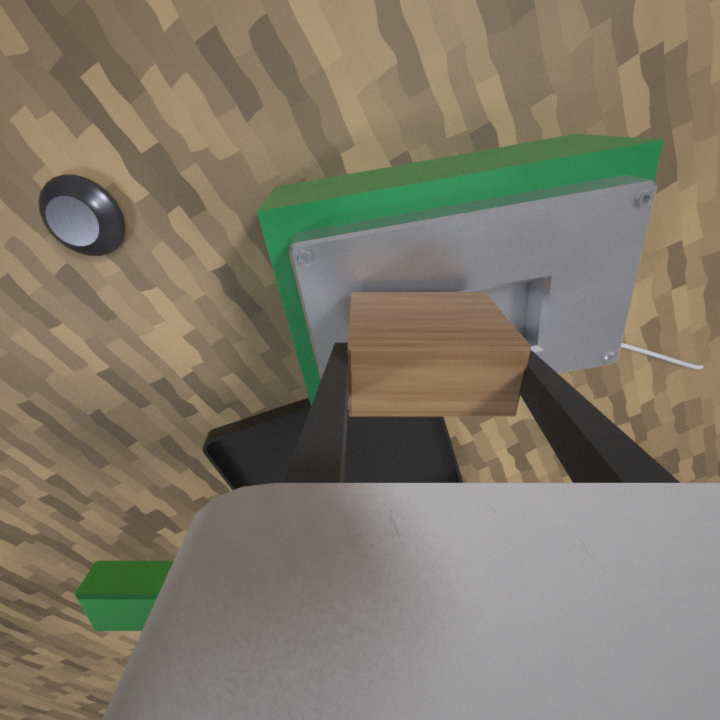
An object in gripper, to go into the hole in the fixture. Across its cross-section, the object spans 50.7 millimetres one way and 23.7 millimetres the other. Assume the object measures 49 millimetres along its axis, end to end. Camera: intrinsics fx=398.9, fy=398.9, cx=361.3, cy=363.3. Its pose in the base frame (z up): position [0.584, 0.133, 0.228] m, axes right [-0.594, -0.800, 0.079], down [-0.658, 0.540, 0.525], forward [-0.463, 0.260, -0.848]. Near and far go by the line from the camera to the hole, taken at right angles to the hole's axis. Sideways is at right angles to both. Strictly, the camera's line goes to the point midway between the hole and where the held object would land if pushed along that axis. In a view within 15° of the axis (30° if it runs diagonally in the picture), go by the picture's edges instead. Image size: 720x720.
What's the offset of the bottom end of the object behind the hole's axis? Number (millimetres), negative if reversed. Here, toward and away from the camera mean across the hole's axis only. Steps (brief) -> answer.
Leading end at (415, 320), hole at (474, 327)
Gap along the axis ≈ 7.1 mm
Pushed straight in, it lands at (412, 312)
Its miss has a component of 44.4 px toward the viewer
Scale that way ≈ 2.07 px/mm
Offset = 44.4 / 2.07 = 21.4 mm
Final answer: -21.4
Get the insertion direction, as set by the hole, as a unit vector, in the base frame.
[0.00, 0.00, -1.00]
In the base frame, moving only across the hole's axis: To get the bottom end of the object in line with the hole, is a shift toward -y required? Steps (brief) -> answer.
Move to the right ≈ 18.8 mm, along [-0.07, -1.00, 0.00]
Move away from the viewer ≈ 21.5 mm, along [-1.00, 0.07, 0.00]
y: 18.8 × -1.0 + 21.5 × 0.07 = -17.3 mm
Final answer: yes
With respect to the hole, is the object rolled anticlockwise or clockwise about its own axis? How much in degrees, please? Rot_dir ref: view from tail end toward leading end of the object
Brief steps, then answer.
Across its leading end, its midline runs from (354, 320) to (477, 320)
Matched to the hole, that would run from (355, 328) to (478, 311)
So it's rolled about 9° clockwise
Final answer: clockwise, 9°
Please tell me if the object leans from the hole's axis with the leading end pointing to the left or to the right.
right
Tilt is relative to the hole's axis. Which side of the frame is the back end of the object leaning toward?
Left
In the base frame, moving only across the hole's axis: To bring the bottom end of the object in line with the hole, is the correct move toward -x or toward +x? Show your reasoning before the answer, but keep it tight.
Move to the right ≈ 18.8 mm, along [-0.07, -1.00, 0.00]
Move away from the viewer ≈ 21.5 mm, along [-1.00, 0.07, 0.00]
x: 18.8 × -0.07 + 21.5 × -1.0 = -22.8 mm
Final answer: -x
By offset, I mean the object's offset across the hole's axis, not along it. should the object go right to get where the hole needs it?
yes
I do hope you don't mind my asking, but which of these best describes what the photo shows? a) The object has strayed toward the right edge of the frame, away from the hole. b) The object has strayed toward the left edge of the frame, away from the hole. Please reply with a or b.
b
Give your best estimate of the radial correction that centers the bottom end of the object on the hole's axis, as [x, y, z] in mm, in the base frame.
[-22.7, -17.3, 0.0]
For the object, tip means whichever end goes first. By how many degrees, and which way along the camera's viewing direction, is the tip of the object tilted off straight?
5° away from the camera
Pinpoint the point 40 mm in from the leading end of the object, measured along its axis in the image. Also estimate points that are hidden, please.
(431, 369)
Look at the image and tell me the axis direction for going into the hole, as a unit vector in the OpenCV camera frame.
[-0.08, -0.52, 0.85]
